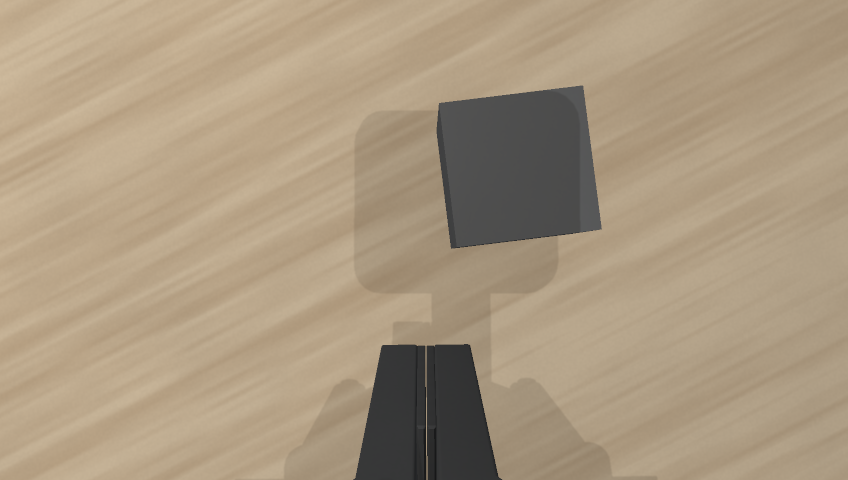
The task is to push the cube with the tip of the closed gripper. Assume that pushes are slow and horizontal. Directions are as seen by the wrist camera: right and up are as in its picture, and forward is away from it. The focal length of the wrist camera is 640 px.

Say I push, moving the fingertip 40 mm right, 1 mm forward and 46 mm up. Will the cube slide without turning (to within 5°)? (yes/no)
no

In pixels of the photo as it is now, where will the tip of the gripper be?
[608, 164]

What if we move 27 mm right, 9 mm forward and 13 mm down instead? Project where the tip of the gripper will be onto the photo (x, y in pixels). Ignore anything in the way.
[545, 426]

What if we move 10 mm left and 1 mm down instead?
[381, 381]

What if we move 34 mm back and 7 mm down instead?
[426, 467]
